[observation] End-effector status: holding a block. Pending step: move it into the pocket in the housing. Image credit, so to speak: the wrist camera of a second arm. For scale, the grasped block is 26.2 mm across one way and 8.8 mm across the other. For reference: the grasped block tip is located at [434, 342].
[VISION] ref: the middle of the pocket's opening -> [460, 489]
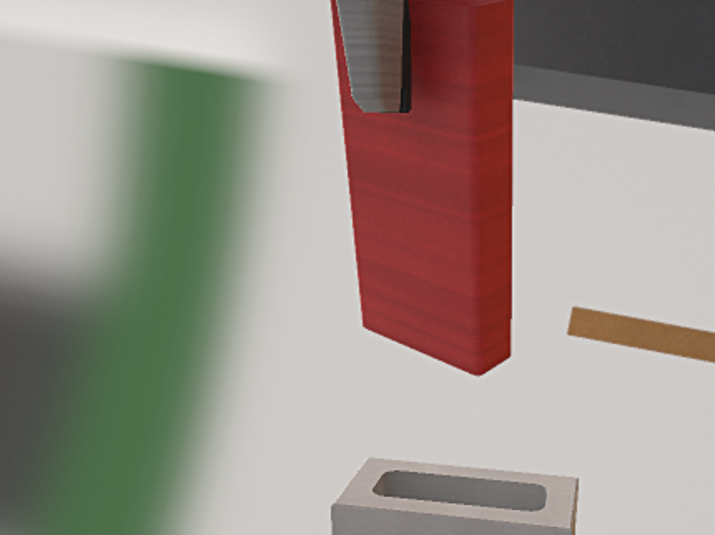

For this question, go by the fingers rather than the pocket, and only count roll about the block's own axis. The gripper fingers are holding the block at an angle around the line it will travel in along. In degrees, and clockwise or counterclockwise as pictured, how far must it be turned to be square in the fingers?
14.3 degrees, counterclockwise
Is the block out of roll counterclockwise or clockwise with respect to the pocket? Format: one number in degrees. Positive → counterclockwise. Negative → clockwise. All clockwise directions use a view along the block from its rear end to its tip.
-30.7
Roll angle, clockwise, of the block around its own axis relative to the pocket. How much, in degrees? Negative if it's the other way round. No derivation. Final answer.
30.7
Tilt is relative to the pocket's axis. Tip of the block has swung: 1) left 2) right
2
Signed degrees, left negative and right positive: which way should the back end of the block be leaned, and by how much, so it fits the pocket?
+3.0°
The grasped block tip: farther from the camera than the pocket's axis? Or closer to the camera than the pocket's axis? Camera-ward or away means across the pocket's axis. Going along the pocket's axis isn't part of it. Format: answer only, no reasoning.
farther
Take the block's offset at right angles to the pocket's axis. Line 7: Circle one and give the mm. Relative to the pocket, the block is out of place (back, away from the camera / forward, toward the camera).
Back, away from the camera, 6.0 mm
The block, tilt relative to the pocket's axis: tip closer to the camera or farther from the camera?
farther
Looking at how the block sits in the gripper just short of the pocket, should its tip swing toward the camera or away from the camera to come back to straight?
Its tip should swing 14.7° toward the camera.
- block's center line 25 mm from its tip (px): [427, 193]
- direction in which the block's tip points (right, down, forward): [0.03, 0.84, 0.55]
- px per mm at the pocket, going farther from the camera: 2.6
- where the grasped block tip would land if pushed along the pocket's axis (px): [432, 474]
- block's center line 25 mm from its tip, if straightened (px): [437, 183]
